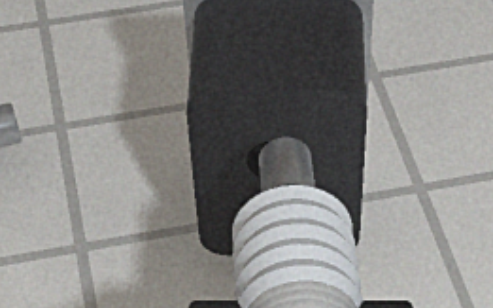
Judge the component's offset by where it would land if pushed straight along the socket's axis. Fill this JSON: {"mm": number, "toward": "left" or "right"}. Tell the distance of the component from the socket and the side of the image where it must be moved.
{"mm": 1.8, "toward": "left"}

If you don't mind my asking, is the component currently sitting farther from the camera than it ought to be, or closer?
closer

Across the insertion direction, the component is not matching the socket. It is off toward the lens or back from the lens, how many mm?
Toward the lens, 12.0 mm.

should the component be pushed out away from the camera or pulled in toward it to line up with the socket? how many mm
pushed out away from the camera, 12.0 mm

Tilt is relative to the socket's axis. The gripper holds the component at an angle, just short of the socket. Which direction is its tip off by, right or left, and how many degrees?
Left, 3.8 degrees

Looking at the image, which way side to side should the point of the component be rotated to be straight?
Right

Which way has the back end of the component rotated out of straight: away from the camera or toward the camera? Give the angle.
Toward the camera, 8.3°

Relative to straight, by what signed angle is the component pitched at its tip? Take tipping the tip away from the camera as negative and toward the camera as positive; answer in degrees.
-8.3°

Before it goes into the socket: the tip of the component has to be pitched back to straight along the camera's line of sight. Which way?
Toward the lens
